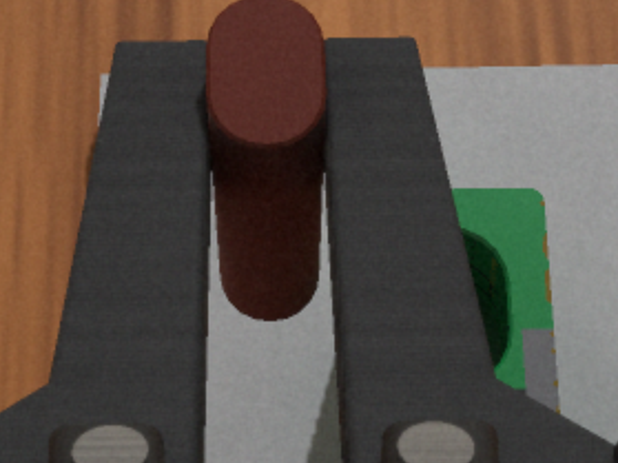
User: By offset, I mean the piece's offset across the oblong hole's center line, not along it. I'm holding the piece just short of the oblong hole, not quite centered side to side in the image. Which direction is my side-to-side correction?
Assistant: Rightward.

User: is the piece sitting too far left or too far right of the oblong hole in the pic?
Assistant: too far left

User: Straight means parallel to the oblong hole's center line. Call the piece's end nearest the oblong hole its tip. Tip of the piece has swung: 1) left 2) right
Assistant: 1

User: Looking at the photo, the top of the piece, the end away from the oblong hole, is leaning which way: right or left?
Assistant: right

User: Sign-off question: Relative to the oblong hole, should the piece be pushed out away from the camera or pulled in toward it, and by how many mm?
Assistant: In toward the camera, 4.5 mm

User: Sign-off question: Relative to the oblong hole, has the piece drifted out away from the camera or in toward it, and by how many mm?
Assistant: Out away from the camera, 4.5 mm

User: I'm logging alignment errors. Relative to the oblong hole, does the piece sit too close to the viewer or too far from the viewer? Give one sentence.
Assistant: It sits too far from the viewer.
